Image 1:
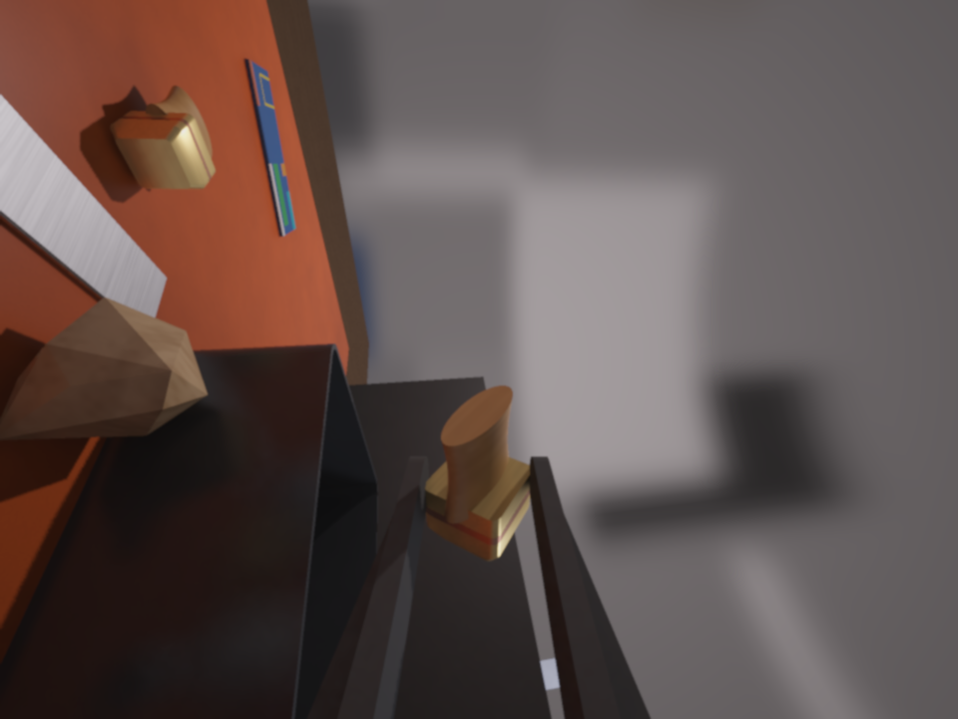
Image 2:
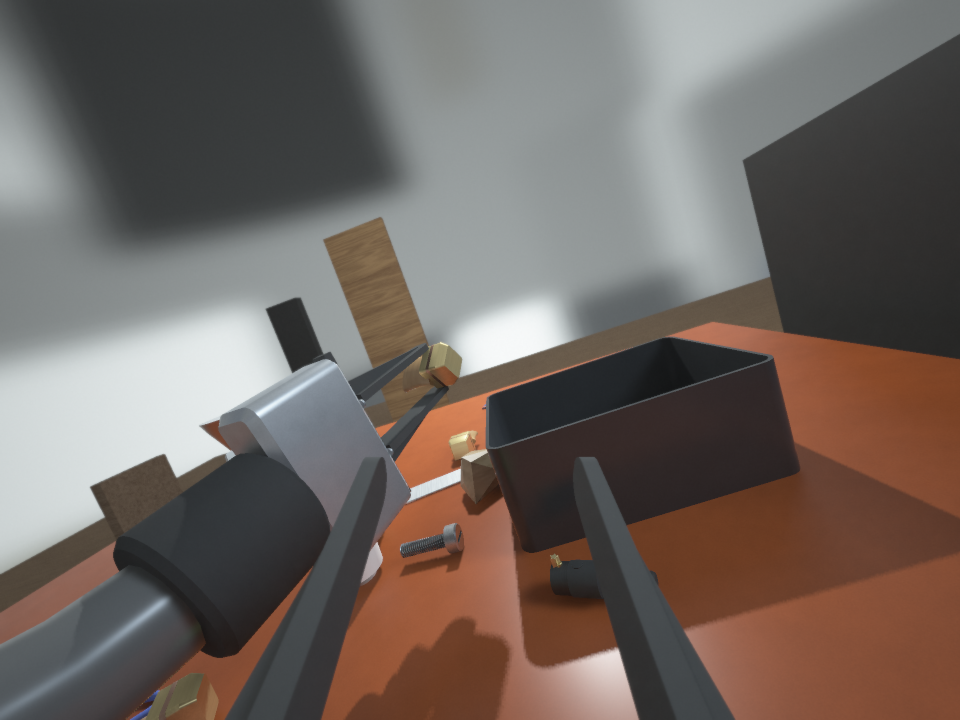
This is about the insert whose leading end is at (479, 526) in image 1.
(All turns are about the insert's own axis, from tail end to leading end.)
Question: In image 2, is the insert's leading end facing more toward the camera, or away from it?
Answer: toward
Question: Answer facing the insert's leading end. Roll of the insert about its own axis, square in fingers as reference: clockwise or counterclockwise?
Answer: counterclockwise
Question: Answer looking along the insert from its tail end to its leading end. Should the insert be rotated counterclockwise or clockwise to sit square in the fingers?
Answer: counterclockwise
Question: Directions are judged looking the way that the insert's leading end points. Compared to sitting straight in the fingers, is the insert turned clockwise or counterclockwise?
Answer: clockwise
